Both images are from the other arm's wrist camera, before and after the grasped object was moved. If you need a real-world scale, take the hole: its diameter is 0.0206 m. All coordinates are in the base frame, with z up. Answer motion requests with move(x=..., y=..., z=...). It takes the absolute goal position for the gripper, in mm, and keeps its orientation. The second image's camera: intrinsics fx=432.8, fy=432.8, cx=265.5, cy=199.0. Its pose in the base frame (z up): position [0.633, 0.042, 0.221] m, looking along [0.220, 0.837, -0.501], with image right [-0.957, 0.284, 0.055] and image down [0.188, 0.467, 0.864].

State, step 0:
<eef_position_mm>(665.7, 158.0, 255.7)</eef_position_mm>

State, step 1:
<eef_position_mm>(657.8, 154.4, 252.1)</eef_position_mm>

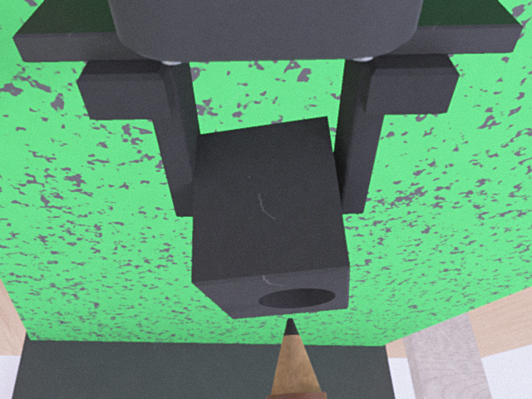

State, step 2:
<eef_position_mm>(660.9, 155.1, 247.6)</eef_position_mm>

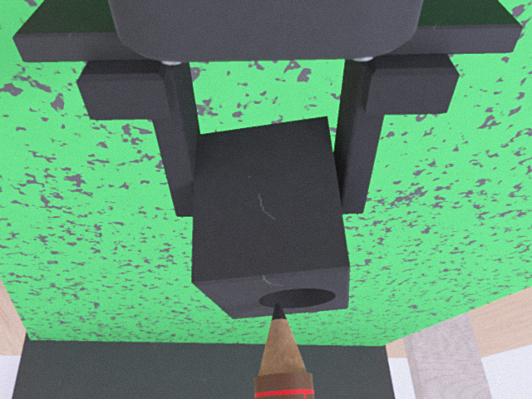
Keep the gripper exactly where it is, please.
move(x=660.9, y=155.1, z=247.6)
